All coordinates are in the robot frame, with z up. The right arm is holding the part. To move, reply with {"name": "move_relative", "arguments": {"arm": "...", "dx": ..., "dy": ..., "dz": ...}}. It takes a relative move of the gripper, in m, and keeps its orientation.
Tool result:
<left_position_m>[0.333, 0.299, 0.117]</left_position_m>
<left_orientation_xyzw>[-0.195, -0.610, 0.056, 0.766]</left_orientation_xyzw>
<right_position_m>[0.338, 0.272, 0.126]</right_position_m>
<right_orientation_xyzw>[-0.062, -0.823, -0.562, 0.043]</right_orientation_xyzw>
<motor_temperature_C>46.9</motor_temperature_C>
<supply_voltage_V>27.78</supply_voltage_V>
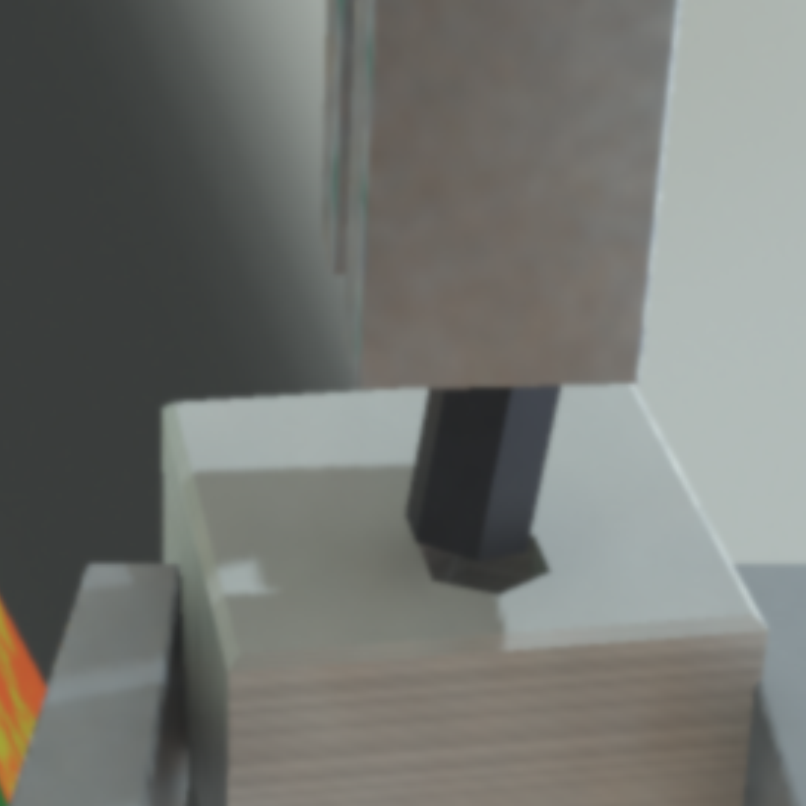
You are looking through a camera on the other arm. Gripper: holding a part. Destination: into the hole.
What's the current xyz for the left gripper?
[0.333, 0.299, 0.117]

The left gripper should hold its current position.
{"name": "move_relative", "arguments": {"arm": "left", "dx": 0.000, "dy": 0.000, "dz": 0.000}}
